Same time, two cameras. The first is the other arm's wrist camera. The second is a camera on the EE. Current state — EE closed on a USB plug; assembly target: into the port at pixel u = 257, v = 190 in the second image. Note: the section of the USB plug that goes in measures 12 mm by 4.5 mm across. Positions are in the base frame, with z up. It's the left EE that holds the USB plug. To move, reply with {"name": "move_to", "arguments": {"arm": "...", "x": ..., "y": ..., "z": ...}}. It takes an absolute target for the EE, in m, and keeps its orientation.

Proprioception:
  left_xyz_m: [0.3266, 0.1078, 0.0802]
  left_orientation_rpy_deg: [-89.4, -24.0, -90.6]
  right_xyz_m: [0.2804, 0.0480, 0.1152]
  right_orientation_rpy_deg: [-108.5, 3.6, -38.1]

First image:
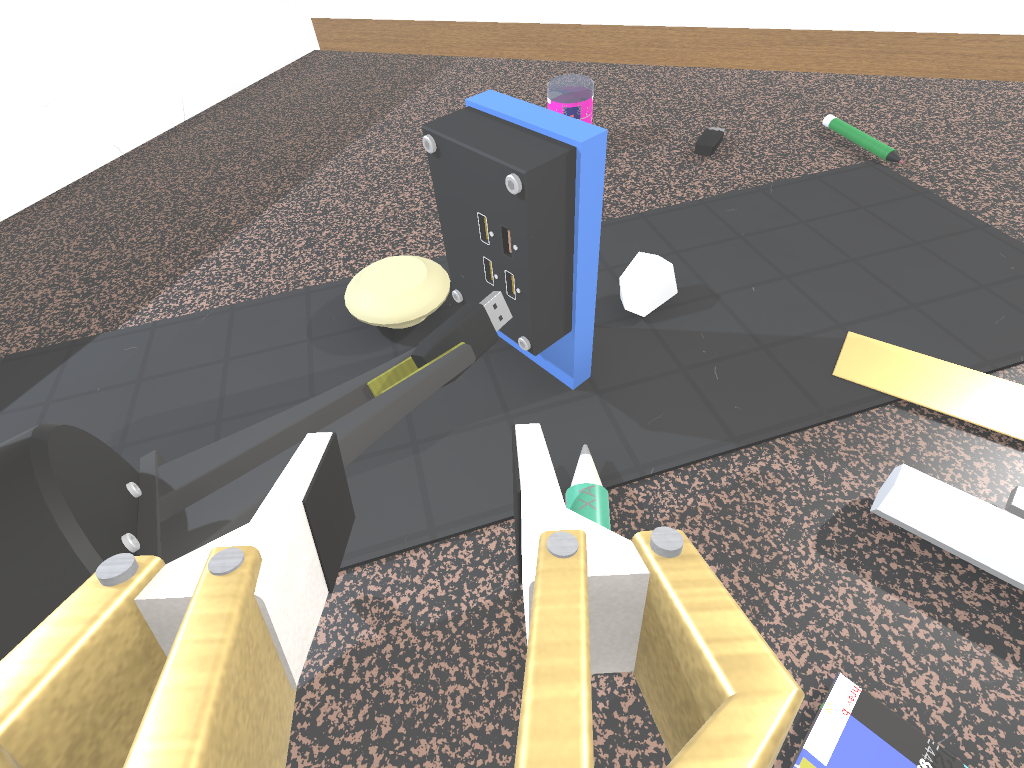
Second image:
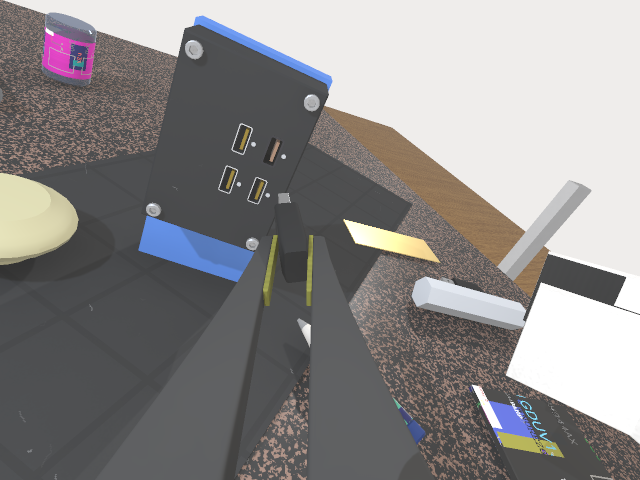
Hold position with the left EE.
{"name": "move_to", "arguments": {"arm": "left", "x": 0.3266, "y": 0.1078, "z": 0.0802}}
